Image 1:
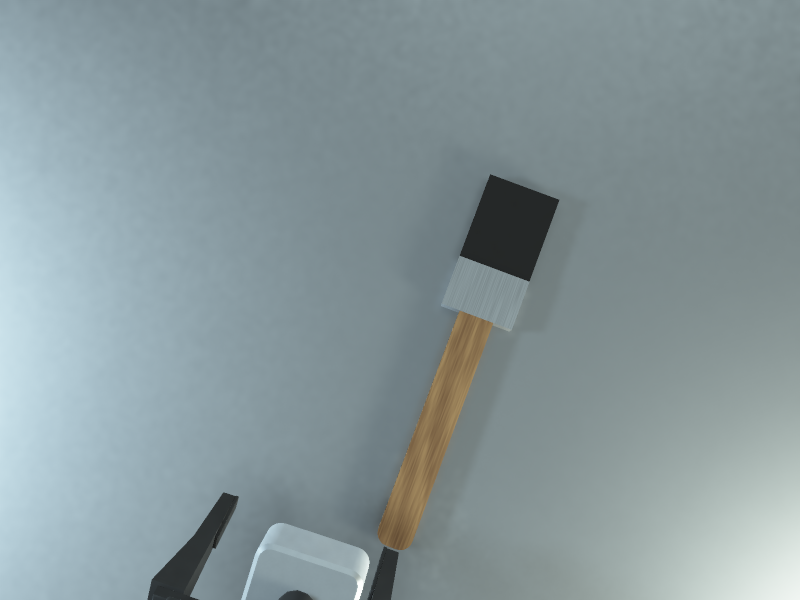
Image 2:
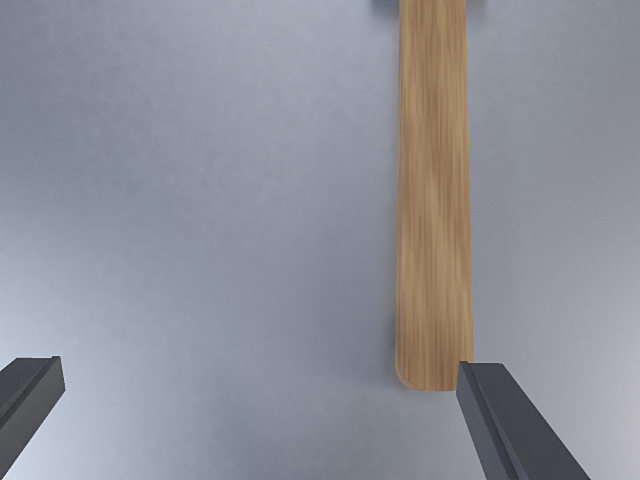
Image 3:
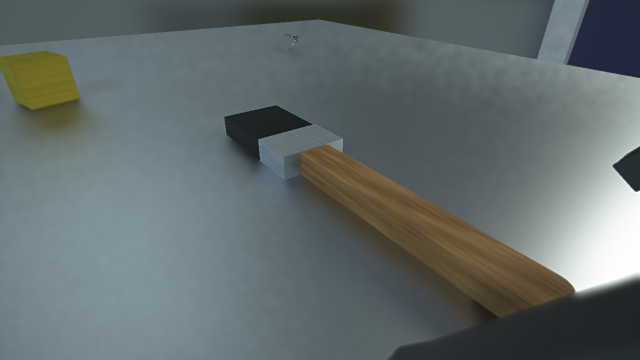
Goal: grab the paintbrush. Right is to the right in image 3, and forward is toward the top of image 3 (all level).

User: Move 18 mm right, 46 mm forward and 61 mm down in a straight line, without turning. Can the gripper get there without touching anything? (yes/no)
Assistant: no
